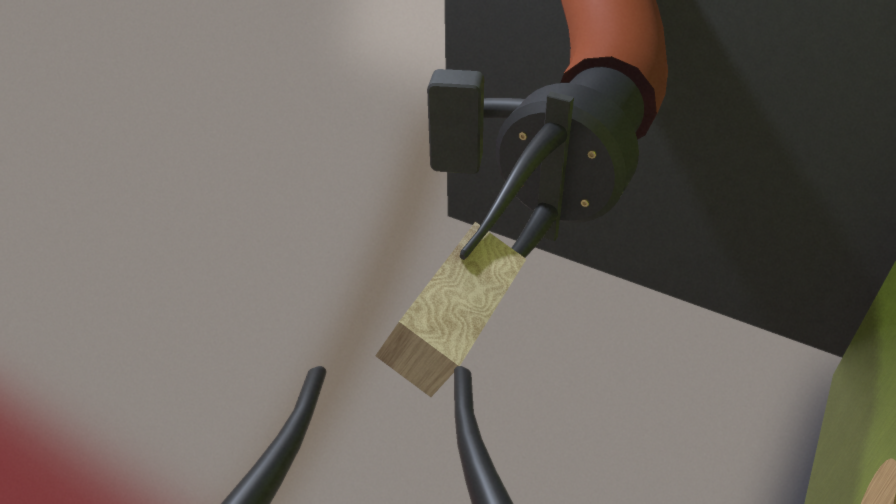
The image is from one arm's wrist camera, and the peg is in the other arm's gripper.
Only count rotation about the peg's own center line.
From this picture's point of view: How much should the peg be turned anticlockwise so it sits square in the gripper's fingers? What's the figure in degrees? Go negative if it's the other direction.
26

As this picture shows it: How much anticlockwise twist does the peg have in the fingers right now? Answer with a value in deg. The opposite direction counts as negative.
-26

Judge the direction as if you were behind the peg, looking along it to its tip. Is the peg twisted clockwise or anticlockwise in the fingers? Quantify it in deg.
anticlockwise, 26°
